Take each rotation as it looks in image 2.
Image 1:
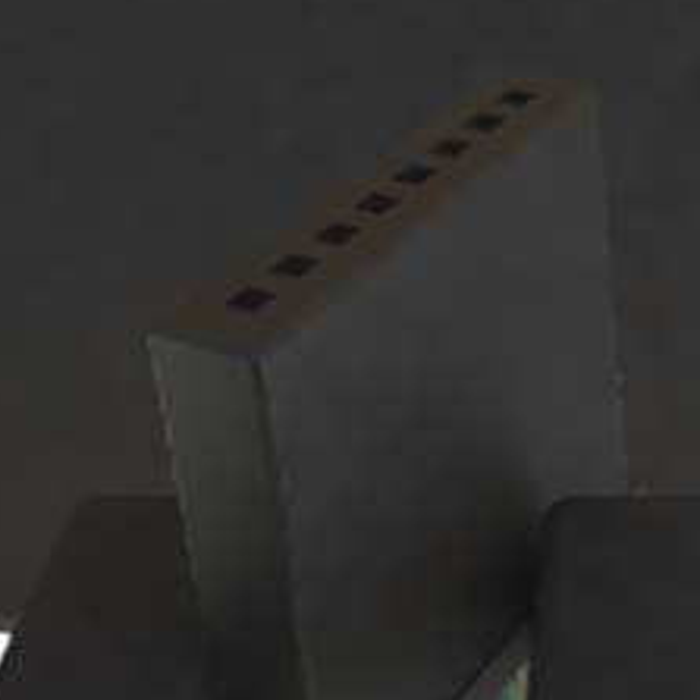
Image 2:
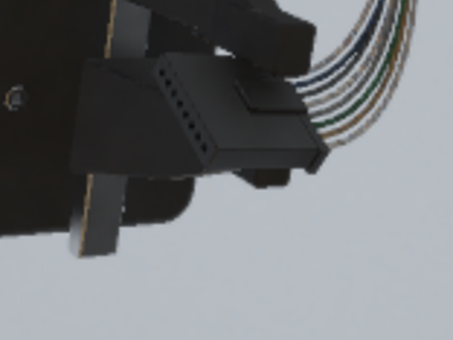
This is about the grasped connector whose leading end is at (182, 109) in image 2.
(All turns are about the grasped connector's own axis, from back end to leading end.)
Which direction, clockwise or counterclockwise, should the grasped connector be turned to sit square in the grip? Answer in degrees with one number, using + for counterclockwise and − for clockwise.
27
